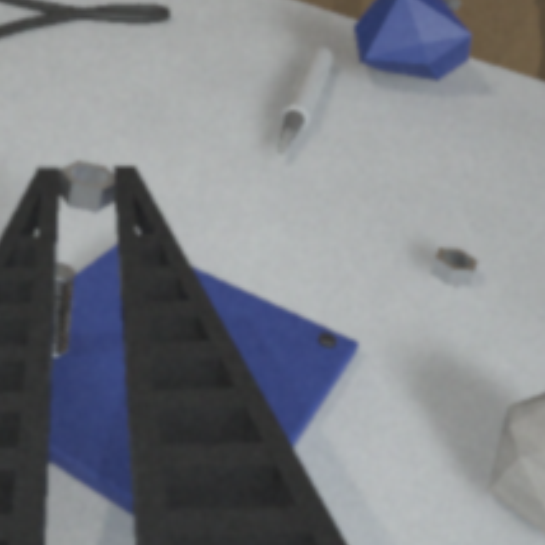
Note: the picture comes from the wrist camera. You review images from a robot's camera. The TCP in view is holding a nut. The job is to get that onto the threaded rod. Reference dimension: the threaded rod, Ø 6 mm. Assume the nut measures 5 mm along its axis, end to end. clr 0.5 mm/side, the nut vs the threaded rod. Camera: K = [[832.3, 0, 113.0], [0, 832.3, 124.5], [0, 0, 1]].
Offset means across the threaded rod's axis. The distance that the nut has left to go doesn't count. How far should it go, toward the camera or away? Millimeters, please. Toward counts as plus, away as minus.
+2.7 mm
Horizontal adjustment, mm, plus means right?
-3.7 mm
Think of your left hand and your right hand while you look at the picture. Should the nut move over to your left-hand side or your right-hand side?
It should move over to the left-hand side.
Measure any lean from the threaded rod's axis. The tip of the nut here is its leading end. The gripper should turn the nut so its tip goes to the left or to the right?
So the tip goes to the right.
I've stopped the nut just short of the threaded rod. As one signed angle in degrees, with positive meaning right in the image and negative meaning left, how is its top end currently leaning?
6.2°
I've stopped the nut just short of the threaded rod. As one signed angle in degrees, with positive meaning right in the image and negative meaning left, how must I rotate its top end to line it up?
-6.2°
